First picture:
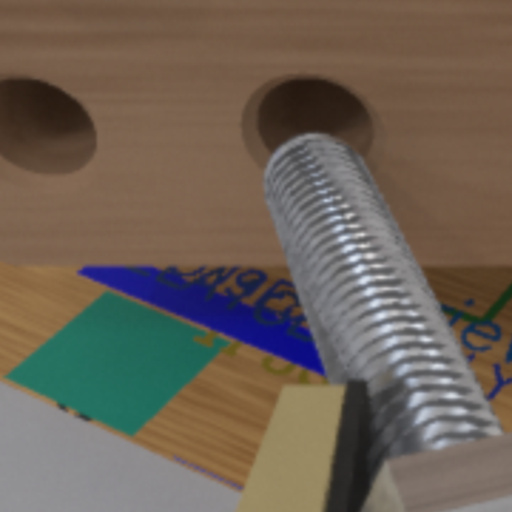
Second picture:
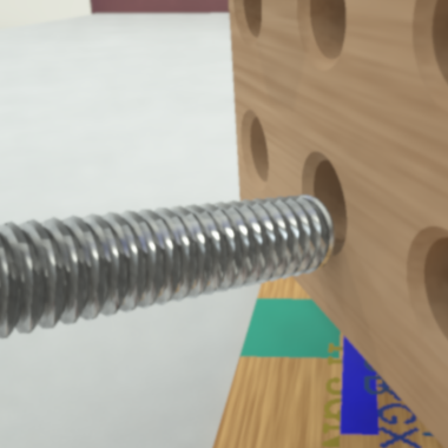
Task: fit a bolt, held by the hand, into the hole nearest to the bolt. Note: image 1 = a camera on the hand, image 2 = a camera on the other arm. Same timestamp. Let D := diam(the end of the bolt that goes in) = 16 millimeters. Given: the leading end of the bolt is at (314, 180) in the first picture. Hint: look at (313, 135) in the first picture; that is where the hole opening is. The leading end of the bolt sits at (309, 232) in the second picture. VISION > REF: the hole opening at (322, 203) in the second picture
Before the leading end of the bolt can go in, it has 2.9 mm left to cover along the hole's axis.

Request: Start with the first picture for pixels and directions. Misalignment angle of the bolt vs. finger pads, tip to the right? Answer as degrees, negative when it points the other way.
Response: -19

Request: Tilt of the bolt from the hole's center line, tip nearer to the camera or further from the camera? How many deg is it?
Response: Further, 18 deg

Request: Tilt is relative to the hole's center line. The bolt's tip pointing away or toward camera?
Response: away

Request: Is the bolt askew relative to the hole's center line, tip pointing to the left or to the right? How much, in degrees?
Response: Left, 14 deg

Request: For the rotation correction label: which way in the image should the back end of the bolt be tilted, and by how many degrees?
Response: Left, 14°

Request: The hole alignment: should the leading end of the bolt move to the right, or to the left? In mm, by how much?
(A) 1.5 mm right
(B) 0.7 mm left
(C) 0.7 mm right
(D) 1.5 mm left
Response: D

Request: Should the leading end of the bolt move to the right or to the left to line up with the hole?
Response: Left

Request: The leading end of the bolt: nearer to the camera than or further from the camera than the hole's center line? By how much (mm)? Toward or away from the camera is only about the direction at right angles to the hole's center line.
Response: Further, 5.8 mm

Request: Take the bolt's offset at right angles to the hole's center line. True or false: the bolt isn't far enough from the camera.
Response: False
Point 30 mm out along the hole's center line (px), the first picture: (283, 266)
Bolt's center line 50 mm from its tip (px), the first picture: (385, 342)
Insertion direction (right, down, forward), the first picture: [0.00, -0.72, 0.69]
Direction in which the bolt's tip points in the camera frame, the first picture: [-0.32, -0.53, 0.79]
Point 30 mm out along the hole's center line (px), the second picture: (175, 231)
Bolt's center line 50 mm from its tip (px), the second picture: (66, 270)
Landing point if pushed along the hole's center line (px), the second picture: (322, 229)
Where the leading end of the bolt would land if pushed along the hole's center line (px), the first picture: (316, 168)
